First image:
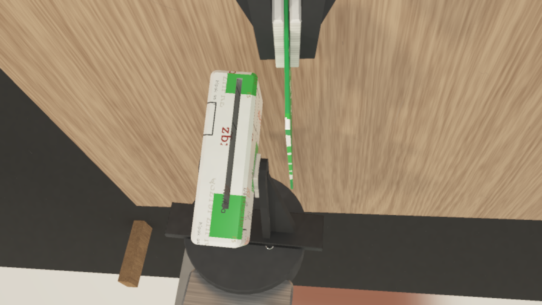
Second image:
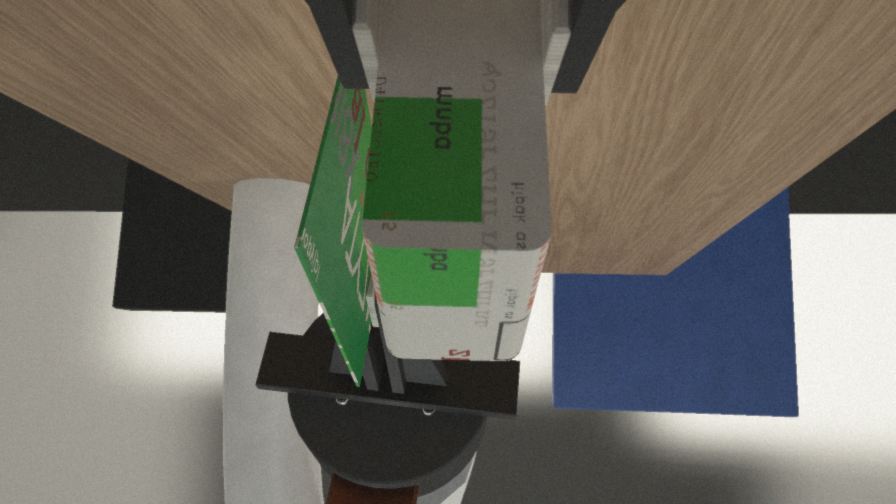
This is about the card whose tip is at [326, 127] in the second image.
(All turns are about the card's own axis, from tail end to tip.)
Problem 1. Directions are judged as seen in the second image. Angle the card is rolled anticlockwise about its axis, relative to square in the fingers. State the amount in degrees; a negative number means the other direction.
0
